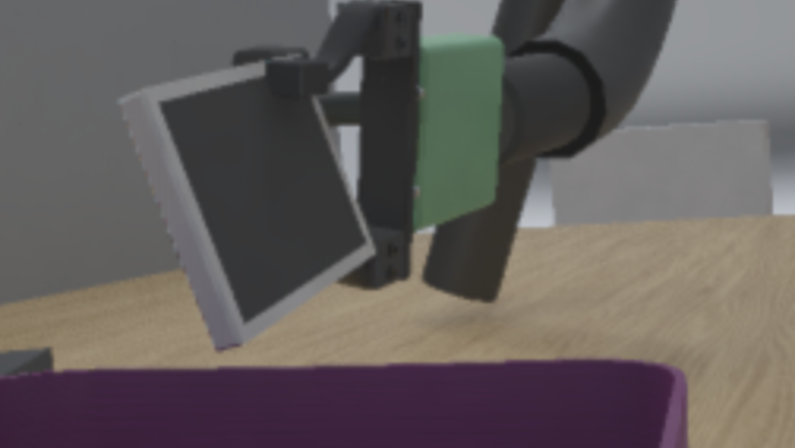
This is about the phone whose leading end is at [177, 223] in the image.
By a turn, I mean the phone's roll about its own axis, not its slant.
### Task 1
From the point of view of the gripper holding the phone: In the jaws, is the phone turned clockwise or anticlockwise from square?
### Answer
Clockwise
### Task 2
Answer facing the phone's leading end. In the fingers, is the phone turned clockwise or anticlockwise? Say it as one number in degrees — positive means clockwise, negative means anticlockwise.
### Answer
-24
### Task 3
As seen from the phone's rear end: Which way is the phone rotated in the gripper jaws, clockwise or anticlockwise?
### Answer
Clockwise
